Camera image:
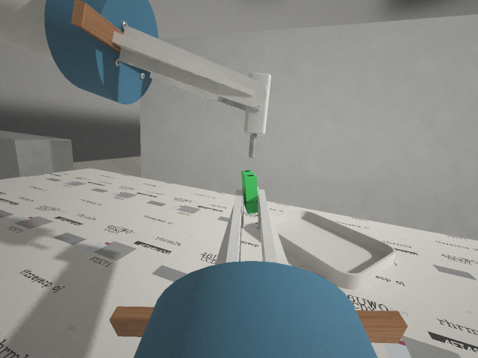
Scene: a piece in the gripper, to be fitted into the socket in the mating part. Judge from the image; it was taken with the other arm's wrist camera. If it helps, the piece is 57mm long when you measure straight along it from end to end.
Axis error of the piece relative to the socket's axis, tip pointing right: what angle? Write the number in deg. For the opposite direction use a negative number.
-8

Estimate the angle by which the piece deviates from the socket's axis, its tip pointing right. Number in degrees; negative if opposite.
-8

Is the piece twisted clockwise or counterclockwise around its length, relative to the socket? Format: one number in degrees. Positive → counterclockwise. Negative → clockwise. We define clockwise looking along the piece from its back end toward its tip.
-7

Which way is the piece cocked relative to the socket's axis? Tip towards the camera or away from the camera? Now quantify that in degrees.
3 degrees towards

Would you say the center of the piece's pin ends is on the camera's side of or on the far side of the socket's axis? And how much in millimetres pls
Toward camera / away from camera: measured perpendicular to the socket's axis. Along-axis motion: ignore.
Can't tell exactly from this view: somewhere between 1 mm to the camera's side and 16 mm to the far side. A closer look or another angle would help.
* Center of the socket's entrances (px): (248,173)
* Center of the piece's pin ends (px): (251,156)
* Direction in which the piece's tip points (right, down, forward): [-0.08, 0.98, 0.18]
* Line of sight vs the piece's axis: 86 degrees
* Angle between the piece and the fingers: 75 degrees
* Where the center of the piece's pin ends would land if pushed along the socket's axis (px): (252,172)
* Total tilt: 9 degrees
